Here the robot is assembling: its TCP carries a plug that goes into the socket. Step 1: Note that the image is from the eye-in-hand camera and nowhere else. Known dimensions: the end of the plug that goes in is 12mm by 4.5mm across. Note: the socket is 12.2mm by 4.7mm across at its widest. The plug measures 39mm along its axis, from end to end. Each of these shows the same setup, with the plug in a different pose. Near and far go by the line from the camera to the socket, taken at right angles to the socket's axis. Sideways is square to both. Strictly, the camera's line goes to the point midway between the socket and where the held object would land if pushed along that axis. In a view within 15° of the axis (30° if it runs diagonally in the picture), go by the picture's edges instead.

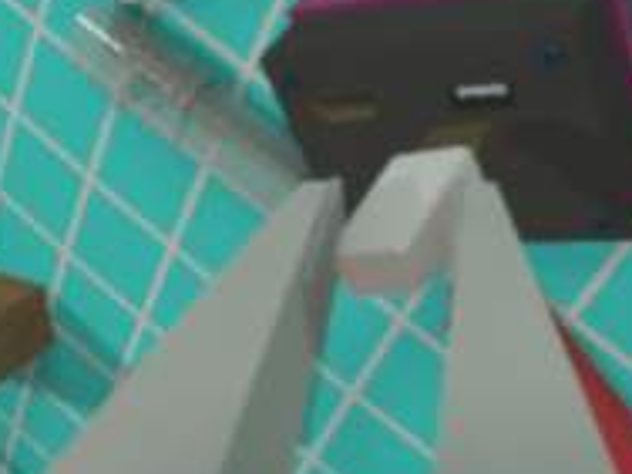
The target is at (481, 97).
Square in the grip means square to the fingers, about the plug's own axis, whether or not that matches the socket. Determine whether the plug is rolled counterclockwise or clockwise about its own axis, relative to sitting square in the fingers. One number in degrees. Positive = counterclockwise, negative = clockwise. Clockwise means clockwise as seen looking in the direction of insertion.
21.4
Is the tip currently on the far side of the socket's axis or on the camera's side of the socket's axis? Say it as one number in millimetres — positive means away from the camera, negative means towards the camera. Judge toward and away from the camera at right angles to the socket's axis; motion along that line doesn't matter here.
1
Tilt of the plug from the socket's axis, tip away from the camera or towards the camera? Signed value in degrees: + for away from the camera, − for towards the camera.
2.5

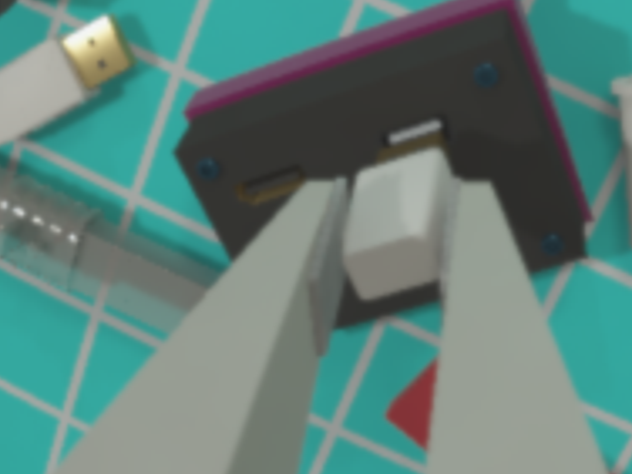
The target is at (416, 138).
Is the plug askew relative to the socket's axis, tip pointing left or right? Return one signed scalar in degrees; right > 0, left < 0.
0.1
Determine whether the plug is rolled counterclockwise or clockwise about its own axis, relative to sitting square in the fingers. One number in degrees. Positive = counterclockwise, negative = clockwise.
19.5
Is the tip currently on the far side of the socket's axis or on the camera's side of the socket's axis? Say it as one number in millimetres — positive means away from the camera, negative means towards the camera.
0
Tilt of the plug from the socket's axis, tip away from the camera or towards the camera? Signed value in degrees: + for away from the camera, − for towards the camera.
0.1

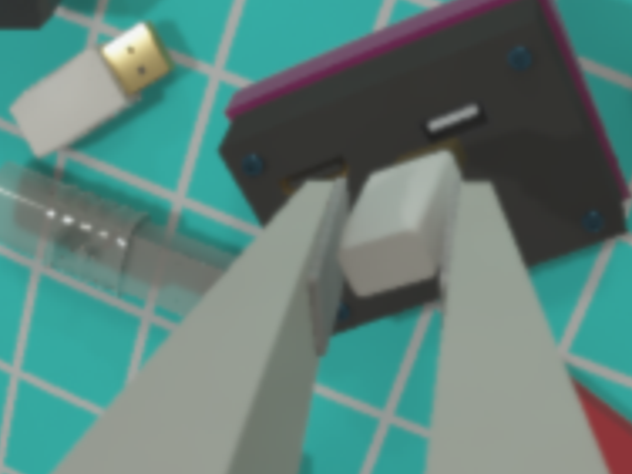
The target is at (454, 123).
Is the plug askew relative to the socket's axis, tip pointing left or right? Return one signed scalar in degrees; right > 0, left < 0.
6.6
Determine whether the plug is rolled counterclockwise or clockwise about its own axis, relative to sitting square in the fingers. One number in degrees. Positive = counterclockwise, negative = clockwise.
21.7
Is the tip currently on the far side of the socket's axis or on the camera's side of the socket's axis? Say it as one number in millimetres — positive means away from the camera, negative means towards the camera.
2
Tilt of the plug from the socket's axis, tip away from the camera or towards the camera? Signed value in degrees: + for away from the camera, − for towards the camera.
1.8

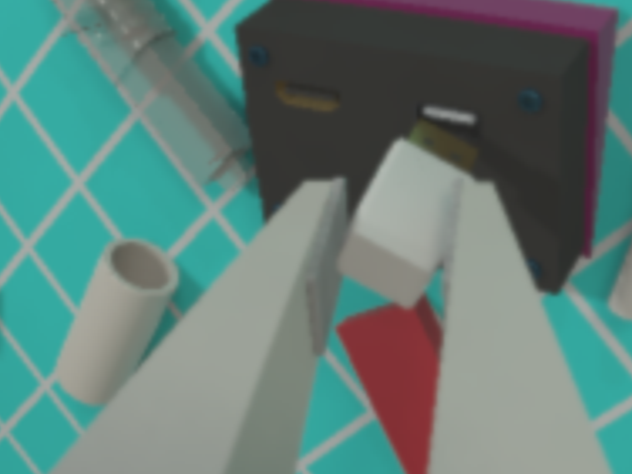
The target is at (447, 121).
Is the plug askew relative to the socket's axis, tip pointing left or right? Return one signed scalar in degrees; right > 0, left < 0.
-7.7
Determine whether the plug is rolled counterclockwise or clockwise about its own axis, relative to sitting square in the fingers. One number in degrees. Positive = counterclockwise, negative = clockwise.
-27.6
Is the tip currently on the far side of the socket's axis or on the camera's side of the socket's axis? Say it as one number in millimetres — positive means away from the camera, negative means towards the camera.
-2
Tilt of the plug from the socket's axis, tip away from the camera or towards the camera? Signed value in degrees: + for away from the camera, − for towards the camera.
6.6

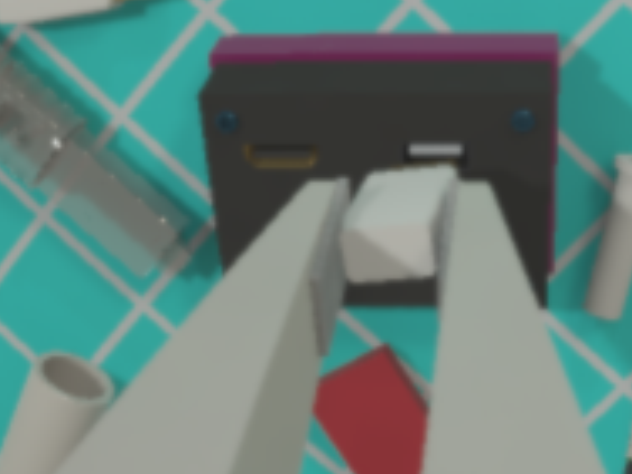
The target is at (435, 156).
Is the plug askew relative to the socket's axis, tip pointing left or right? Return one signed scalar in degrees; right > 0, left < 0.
5.3
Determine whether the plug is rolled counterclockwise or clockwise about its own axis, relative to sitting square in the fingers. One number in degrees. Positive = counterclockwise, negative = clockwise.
7.2
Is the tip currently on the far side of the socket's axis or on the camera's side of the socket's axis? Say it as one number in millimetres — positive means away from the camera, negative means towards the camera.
-2
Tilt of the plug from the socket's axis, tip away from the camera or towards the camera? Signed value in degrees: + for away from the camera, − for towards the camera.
9.5

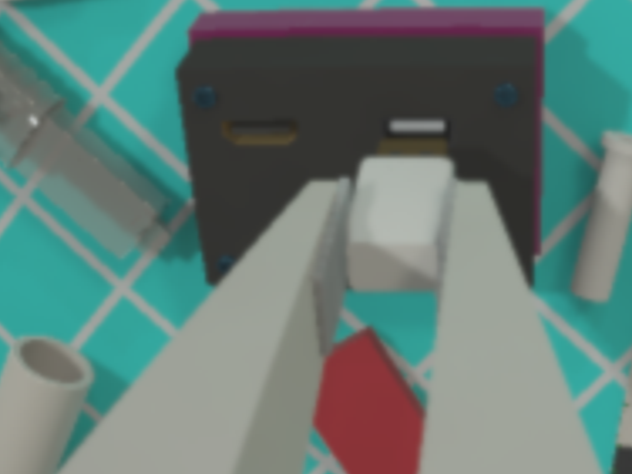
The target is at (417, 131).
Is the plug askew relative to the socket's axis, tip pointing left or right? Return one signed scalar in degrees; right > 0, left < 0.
0.0
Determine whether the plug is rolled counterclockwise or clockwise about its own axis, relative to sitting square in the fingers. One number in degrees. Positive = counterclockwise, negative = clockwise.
0.0
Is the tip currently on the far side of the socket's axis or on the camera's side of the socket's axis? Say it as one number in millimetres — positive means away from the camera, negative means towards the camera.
0
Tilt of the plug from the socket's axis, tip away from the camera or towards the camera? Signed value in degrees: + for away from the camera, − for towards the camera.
0.0

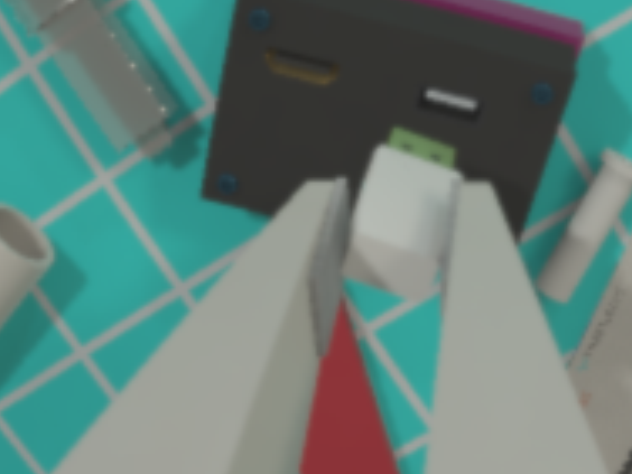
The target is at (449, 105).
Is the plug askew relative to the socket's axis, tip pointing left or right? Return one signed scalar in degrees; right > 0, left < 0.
2.3
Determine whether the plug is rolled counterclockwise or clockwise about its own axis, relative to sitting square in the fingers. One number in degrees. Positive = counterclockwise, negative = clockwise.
-21.2
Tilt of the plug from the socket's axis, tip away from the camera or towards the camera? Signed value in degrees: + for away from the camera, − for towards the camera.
-1.6

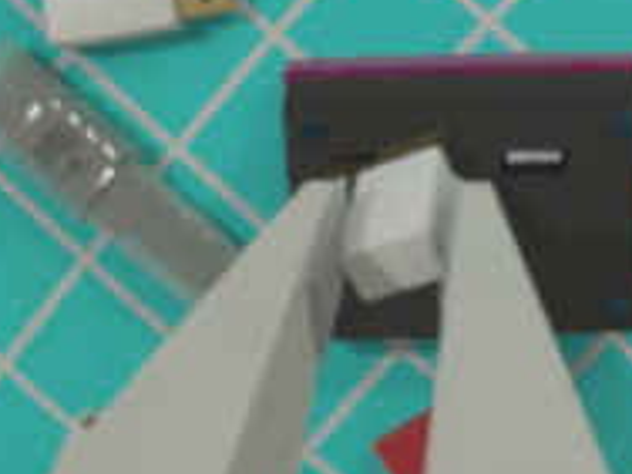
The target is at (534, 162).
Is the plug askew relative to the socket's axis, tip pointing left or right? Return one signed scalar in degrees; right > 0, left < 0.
5.3
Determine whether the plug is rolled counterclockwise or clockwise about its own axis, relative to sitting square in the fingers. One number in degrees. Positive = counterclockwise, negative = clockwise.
21.3
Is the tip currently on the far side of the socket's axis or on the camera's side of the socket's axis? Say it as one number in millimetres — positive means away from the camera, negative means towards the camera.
-5
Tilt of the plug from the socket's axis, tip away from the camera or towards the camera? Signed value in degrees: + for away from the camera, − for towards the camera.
-9.2
